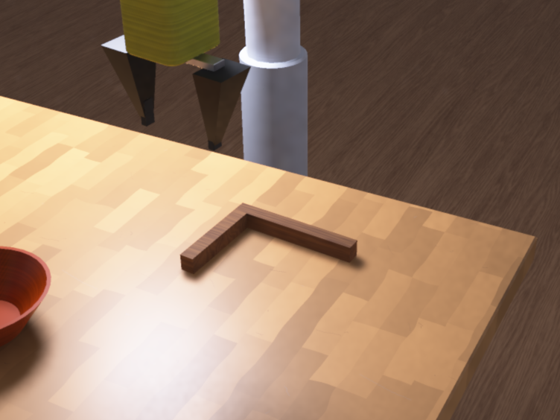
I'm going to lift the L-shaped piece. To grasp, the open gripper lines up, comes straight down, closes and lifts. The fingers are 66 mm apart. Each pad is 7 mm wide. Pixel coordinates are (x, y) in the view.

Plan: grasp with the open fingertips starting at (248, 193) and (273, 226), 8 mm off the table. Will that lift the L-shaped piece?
No
